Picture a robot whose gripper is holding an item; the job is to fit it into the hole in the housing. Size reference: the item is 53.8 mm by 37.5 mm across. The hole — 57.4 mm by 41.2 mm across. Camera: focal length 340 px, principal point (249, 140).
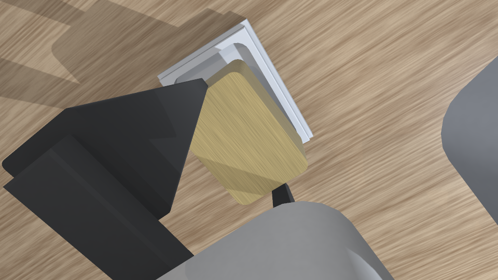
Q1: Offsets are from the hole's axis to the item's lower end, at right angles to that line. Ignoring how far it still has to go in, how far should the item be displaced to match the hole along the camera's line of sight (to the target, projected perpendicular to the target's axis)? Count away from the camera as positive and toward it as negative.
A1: -3.9 mm

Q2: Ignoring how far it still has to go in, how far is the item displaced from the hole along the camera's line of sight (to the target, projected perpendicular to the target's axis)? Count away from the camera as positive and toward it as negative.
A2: +3.9 mm

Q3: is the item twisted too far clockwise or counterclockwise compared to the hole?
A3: counterclockwise

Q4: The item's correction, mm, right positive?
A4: -3.7 mm

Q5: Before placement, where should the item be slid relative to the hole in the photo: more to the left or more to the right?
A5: It should be slid more to the left.

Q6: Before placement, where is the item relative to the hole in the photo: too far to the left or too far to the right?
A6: It's too far to the right.
